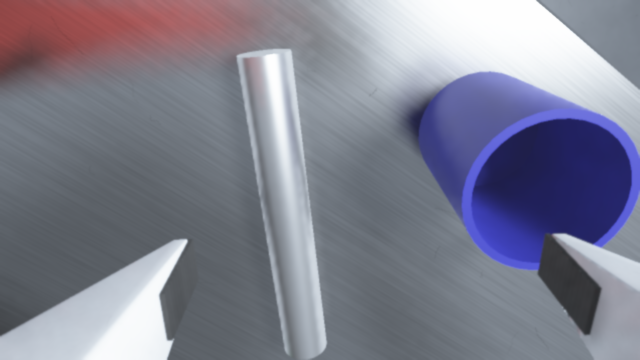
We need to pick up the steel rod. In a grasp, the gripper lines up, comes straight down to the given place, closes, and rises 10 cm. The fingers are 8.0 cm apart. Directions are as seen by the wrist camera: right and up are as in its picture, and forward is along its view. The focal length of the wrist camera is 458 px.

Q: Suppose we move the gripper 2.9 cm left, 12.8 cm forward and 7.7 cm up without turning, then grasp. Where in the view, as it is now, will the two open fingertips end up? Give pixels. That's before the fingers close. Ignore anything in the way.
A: [207, 66] and [363, 63]

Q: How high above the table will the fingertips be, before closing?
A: 0.9 cm

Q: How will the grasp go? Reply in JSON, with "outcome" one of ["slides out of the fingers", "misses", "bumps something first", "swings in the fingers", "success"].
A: {"outcome": "swings in the fingers"}
